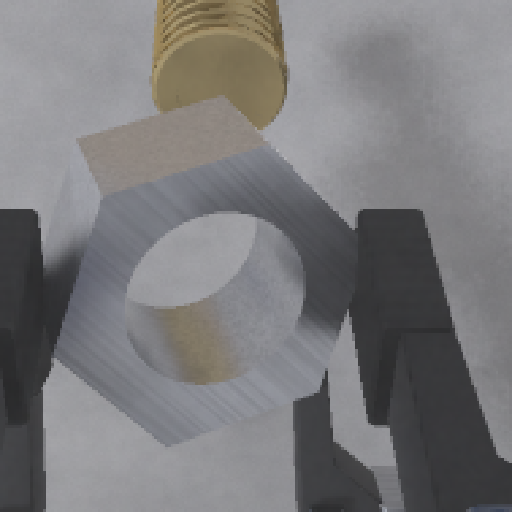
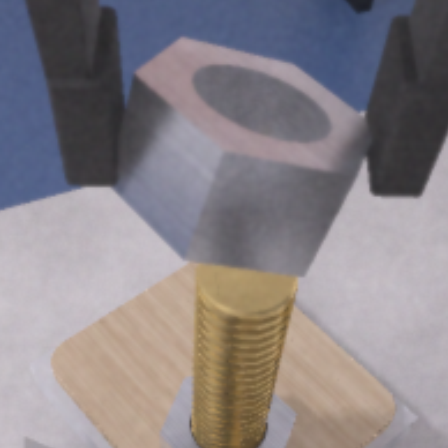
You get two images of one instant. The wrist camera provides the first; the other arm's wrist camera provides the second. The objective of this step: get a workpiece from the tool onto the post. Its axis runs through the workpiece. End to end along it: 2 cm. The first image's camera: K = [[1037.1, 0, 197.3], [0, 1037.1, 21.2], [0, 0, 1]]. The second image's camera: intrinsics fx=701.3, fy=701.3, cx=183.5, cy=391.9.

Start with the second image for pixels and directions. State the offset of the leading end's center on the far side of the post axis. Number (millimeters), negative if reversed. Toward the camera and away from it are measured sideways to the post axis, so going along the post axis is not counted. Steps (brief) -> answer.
The second image: leading end at (223, 204), post at (247, 273)
The first image: leading end at (177, 232), post at (220, 89)
Let g be the gap along the axis, d the offset away from the second image's camera, and s the offset to the right in the second image
s ≈ -6.3 mm
In the second image it looks 12.0 mm out along the axis: 0.64 g + 0.77 d + 0.02 s = 12.0
In the first image it looks 21.0 mm out along the axis: 0.54 g - 0.84 d + 0.09 s = 21.0
Solving: g = 28.1 mm, d = -7.6 mm
Answer: -7.6
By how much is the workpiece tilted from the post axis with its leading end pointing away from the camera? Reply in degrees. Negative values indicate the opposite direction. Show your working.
If it were straight, the workpiece would be seen about 45° from end-on
It's seen about 61° from end-on
Its rear end leans 61 - 45 = 16° further from the camera, so its leading end points nearer to the camera
Answer: -16
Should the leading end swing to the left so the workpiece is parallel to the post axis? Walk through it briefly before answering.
Leading end at (223, 204)
20 mm back along its center line: (262, 103)
If it were straight, that would be at (229, 114)
The difference has a component of 31.0 px to the right
At about 6.09 px/mm, that's 31.0 / 6.09 = 5.1 mm
Its rear end leans asin(5.1 / 20) = 15° that way, so its leading end points to the left
Answer: No
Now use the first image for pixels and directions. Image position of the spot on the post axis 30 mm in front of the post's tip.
(223, 201)
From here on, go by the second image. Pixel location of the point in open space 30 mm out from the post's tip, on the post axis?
(260, 170)
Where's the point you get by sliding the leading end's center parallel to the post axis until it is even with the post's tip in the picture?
(216, 297)
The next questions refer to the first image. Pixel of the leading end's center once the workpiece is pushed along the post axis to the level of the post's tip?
(180, 125)
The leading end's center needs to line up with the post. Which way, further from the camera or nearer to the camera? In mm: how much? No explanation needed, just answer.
7.3 mm nearer
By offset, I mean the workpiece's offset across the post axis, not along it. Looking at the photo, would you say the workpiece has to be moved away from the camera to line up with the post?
No
